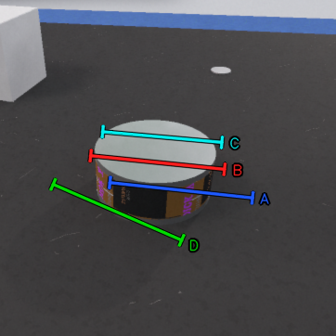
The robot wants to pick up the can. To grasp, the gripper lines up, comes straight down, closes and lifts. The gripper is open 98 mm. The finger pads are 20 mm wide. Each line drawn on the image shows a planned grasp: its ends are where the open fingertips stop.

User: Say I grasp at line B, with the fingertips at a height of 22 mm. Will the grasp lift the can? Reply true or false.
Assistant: true
